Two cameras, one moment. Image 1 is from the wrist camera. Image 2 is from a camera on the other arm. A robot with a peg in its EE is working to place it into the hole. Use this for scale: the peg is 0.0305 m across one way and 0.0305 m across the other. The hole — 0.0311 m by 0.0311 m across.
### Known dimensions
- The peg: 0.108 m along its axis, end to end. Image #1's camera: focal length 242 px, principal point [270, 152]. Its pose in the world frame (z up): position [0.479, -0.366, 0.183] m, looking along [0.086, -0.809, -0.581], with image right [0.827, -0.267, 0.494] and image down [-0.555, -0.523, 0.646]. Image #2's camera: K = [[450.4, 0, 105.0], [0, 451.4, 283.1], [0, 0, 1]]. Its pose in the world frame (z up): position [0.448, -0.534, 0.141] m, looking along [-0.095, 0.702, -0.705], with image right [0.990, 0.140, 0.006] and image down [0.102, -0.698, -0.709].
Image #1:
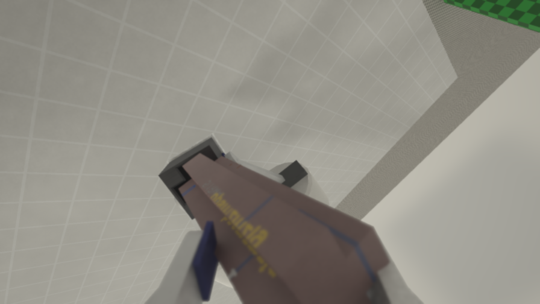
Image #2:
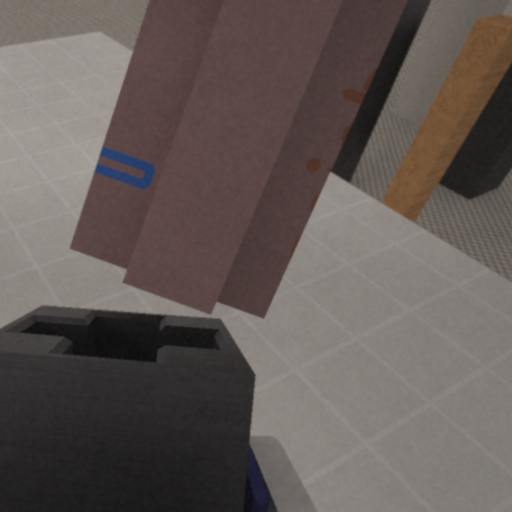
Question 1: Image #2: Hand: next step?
Tilt the peg's rear end 16° left and 7° away from the camera, pivoting on its tip. Roll it 2° clockwise, as seen from its rear end. Shift the peg 7 mm left and 2 mm towards the camera. Then slide it straight in.

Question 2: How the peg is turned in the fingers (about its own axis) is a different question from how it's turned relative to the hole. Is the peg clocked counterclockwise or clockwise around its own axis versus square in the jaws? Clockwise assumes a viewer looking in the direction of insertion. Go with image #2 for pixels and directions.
counterclockwise

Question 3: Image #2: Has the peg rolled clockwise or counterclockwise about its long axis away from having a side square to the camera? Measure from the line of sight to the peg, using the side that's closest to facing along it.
counterclockwise
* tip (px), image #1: [206, 179]
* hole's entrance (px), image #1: [200, 183]
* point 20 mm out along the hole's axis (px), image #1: [197, 195]
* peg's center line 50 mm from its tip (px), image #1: [236, 206]
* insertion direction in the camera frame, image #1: [-0.19, -0.20, 0.96]
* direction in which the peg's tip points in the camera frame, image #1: [-0.47, -0.12, 0.87]
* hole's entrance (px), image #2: [119, 330]
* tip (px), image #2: [165, 275]
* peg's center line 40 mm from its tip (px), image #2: [266, 11]
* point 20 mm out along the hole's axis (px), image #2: [126, 204]
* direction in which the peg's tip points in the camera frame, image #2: [-0.32, 0.92, 0.24]
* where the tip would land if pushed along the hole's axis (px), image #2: [161, 330]
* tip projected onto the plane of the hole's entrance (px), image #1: [207, 175]
